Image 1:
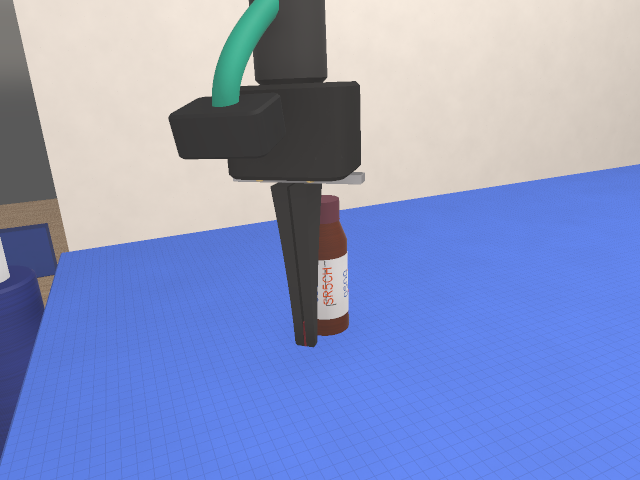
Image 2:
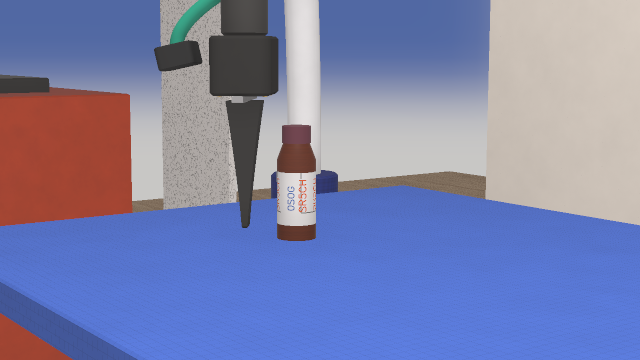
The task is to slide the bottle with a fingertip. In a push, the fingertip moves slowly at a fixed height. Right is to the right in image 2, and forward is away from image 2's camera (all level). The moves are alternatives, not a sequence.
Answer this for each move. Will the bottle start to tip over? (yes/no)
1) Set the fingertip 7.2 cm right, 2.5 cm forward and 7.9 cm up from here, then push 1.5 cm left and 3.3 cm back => yes
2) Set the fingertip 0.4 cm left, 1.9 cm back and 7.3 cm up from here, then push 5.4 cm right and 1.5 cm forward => yes
